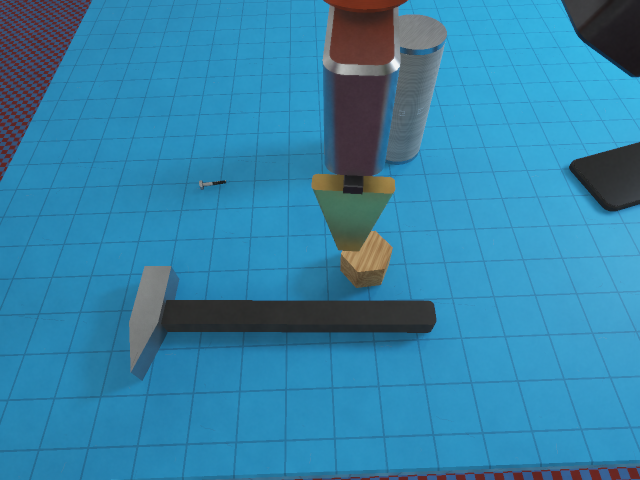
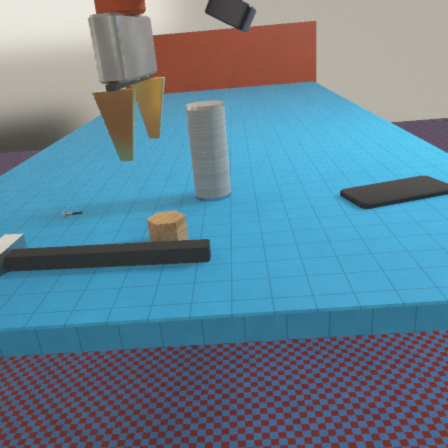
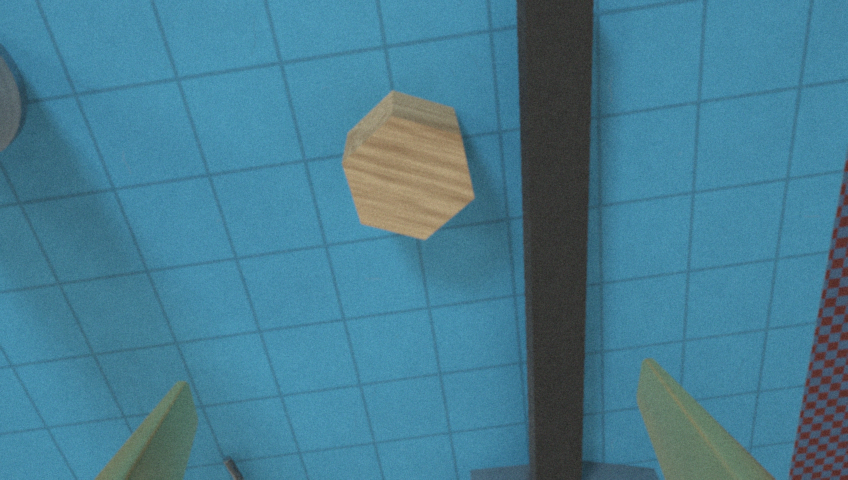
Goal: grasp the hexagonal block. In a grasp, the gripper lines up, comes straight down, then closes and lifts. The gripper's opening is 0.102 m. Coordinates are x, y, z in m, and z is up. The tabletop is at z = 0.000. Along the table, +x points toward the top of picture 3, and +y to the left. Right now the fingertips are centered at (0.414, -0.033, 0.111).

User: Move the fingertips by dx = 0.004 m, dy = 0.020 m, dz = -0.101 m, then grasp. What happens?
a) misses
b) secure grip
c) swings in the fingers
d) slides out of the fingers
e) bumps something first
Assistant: b

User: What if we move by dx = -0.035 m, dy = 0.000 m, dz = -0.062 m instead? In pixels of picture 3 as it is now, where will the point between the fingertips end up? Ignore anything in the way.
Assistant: (412, 344)

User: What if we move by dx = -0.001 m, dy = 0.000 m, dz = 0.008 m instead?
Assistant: (419, 418)
